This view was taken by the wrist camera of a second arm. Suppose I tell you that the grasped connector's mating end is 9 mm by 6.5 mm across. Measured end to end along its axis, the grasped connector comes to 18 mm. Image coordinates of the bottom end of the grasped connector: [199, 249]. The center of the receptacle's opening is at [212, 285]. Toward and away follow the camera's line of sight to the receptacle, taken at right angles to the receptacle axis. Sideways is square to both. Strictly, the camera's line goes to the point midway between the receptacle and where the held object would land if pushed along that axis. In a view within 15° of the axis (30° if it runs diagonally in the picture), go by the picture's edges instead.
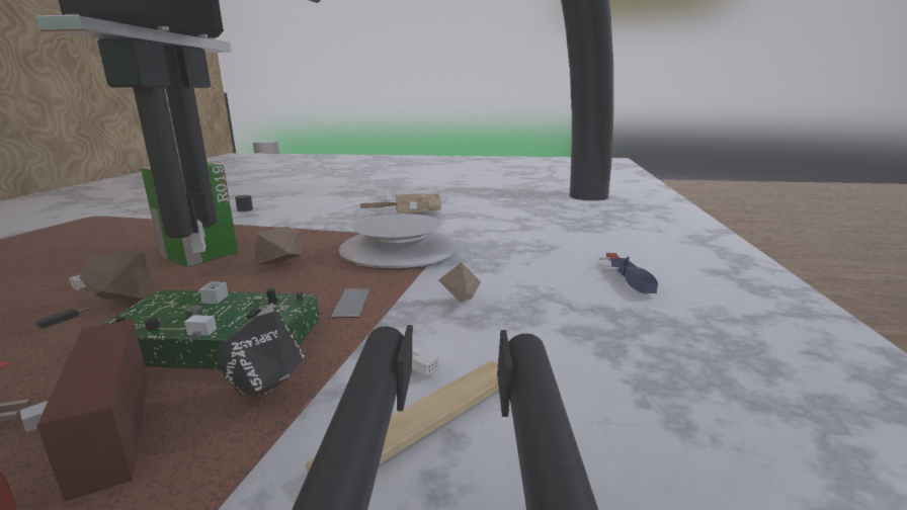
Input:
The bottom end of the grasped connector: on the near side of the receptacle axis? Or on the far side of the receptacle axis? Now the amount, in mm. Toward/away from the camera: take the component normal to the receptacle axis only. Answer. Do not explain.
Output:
far side, 41.4 mm

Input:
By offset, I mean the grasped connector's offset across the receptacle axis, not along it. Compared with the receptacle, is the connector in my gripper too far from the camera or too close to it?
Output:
It's too far from the camera.

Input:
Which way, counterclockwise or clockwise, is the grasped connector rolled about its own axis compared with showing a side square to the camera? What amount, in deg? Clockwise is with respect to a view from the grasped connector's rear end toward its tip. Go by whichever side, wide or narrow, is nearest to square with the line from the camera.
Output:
Unclear from this view: probably between 12.0° clockwise and 17.0° counterclockwise. I'd look again from closer, or from another side.

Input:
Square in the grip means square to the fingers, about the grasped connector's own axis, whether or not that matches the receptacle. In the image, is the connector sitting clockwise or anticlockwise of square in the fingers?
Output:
anticlockwise

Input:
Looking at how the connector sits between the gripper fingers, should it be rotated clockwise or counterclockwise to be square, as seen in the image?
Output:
Clockwise

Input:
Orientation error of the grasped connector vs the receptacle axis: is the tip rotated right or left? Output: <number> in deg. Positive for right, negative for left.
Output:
3.9

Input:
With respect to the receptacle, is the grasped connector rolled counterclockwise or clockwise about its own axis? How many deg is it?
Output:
Hard to tell from this view: probably between 13.0° counterclockwise and 43.0° counterclockwise. A closer look or another angle would help.

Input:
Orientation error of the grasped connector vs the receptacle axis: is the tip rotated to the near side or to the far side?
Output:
far side

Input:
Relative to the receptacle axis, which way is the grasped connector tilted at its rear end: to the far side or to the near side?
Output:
near side

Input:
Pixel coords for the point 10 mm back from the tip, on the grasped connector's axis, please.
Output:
[195, 235]

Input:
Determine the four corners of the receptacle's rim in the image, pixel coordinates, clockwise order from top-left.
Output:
[202, 289], [211, 282], [223, 283], [214, 289]

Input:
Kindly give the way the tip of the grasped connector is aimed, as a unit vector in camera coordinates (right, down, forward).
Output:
[0.02, 0.89, 0.45]

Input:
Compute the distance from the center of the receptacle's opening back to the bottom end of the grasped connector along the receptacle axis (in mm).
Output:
10.2 mm

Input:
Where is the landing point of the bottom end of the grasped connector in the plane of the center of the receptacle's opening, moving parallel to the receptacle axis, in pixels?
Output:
[202, 265]
